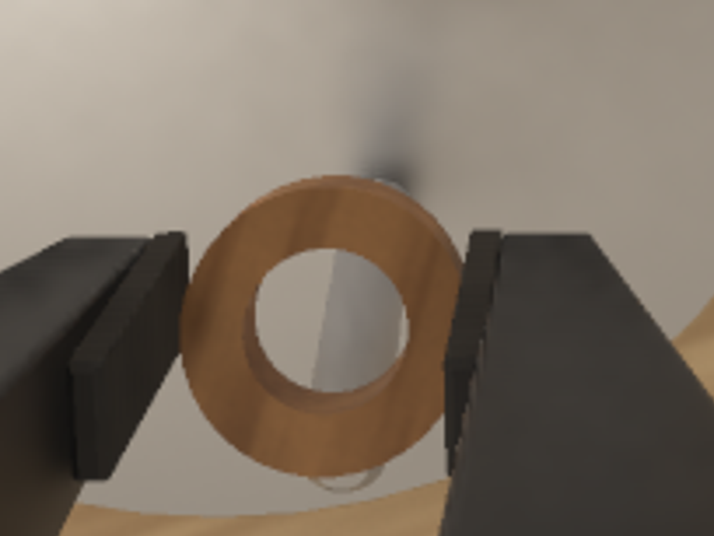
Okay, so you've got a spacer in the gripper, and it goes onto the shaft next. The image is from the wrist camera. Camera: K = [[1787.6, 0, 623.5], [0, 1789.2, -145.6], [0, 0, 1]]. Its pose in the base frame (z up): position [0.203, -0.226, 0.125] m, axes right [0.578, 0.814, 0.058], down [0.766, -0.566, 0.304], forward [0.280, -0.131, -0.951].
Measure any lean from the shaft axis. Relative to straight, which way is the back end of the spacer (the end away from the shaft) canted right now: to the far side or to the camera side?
Camera side
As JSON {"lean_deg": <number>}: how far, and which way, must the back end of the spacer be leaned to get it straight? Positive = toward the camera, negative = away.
{"lean_deg": -19.7}
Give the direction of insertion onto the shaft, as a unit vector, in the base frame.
[0.00, 0.00, -1.00]
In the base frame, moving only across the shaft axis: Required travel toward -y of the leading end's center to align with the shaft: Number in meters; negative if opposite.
0.0090
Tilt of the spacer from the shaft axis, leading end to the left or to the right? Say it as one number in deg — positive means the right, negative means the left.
3.4
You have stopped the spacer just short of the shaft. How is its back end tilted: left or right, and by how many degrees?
Left, 3.4°
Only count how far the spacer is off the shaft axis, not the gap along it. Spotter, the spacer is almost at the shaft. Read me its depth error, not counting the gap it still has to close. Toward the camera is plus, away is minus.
+14.5 mm
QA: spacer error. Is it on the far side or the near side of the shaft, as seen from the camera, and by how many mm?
Near side, 14.5 mm
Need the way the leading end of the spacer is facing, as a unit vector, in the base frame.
[0.28, -0.20, -0.94]
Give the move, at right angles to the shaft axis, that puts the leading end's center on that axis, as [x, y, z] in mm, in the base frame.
[11.5, -9.0, 0.0]
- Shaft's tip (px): (341, 465)
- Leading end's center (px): (334, 313)
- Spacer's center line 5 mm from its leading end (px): (325, 330)
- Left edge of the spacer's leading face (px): (197, 293)
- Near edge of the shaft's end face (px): (344, 442)
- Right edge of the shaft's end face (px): (368, 469)
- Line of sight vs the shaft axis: 36.7°
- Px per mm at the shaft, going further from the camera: 12.4
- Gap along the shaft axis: 0.0041 m
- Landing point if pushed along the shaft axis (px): (340, 278)
